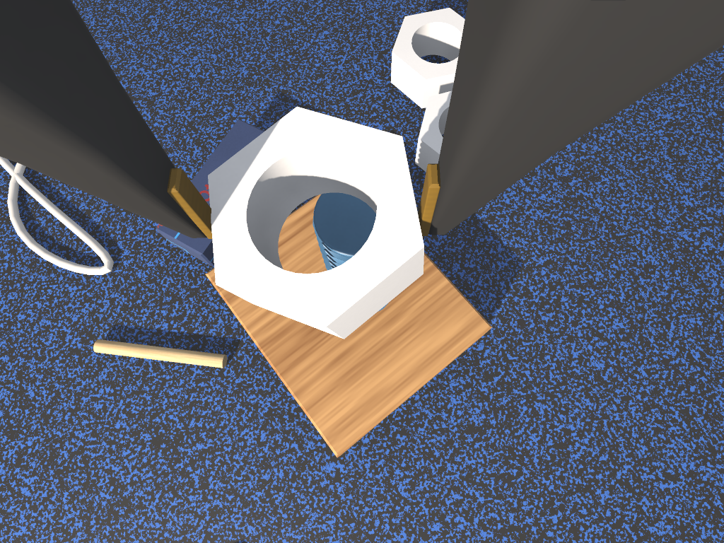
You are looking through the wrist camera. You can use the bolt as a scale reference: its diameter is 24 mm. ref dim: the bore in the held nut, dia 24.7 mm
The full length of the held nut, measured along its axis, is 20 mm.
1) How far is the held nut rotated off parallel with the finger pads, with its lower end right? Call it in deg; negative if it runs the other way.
5
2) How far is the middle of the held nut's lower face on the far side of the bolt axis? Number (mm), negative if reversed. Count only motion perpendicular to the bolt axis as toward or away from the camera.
-11.7
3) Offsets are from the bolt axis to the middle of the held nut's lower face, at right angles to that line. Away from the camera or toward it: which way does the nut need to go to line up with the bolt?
away
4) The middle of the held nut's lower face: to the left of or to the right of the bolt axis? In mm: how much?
7.5 mm left
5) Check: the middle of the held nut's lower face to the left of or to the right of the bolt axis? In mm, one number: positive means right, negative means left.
-7.5
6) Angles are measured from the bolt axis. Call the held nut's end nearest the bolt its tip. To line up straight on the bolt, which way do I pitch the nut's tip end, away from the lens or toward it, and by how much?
Toward the lens, 4°
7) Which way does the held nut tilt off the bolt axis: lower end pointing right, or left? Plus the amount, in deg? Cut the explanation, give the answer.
6 degrees right
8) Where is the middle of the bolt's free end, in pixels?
(357, 214)
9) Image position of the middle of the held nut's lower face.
(330, 242)
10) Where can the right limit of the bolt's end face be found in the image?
(398, 207)
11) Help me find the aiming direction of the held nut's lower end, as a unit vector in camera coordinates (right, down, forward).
[0.12, 0.25, 0.96]
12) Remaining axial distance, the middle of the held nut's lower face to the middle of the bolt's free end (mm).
11.5 mm
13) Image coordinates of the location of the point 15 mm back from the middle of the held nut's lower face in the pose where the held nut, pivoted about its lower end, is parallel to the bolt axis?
(323, 213)
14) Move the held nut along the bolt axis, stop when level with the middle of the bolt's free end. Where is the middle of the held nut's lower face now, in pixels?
(335, 260)
